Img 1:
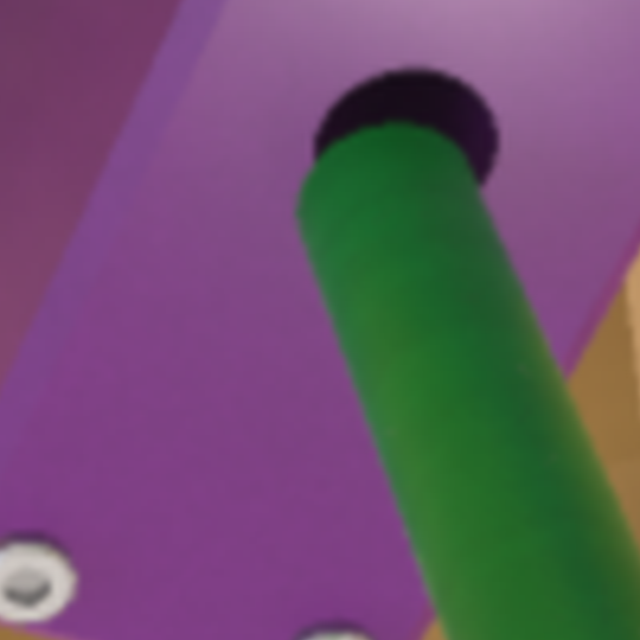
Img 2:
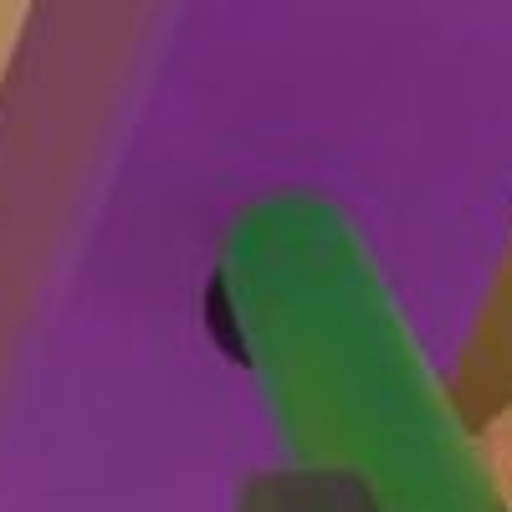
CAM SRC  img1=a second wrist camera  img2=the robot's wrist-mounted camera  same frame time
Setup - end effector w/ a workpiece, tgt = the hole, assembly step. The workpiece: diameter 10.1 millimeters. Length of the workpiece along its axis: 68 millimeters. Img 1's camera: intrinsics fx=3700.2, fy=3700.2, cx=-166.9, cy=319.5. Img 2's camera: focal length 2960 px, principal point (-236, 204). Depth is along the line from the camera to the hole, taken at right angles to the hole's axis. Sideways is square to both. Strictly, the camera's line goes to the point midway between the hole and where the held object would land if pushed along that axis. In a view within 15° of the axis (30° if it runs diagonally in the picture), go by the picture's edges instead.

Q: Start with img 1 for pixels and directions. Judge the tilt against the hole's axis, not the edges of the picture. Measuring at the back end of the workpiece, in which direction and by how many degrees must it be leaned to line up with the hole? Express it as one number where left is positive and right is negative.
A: +3.0°
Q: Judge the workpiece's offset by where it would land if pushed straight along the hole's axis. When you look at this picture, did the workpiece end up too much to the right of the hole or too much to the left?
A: left
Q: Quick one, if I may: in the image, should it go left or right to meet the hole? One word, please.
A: right
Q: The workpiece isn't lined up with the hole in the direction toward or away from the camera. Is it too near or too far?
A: Too far
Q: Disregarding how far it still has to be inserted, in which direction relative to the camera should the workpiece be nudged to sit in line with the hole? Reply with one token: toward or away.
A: toward
